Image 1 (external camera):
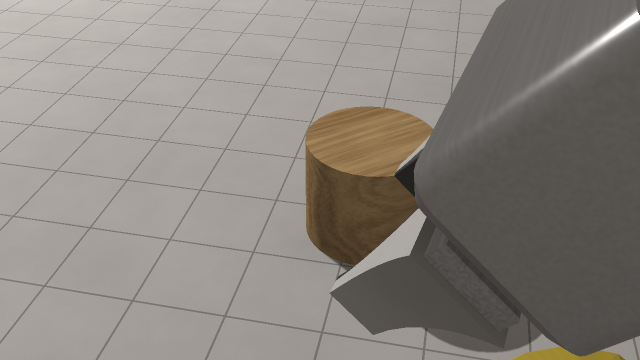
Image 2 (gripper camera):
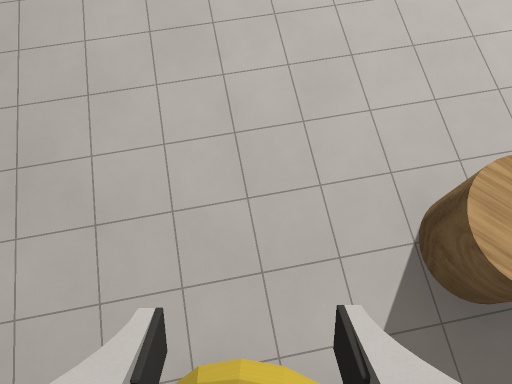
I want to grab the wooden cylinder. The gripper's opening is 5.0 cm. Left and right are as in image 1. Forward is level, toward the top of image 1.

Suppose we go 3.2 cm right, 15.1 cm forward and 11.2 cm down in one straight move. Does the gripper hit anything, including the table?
Yes.
